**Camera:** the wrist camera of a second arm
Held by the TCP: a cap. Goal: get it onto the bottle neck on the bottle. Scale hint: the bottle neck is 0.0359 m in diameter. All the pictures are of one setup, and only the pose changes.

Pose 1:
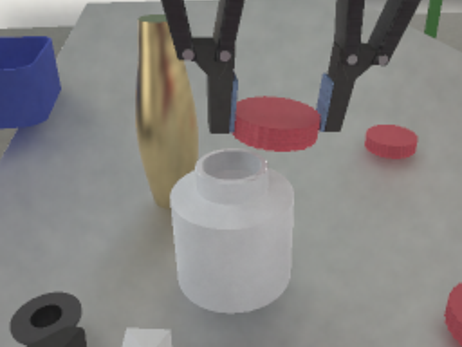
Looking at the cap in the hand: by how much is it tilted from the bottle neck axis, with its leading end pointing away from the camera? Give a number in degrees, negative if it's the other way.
-1.6
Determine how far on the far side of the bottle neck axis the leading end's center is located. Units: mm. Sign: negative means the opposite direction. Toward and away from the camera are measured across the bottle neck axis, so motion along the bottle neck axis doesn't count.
5.0
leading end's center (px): (274, 132)
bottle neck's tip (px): (231, 164)
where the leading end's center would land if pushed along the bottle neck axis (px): (273, 159)
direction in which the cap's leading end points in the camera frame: [-0.10, 0.89, 0.44]

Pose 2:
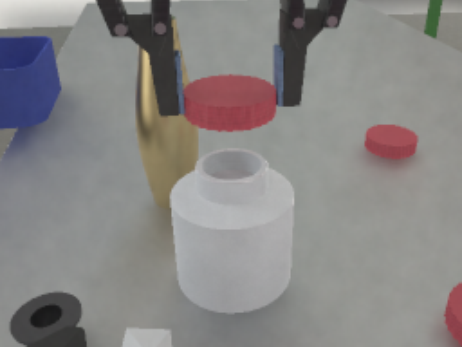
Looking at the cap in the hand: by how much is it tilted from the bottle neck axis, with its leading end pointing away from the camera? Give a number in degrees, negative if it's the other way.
0.0
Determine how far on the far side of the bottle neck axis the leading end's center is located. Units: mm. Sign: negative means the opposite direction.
0.0
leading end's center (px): (230, 112)
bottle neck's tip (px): (231, 164)
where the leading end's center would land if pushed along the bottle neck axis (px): (231, 164)
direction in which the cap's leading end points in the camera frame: [-0.01, 0.88, 0.47]
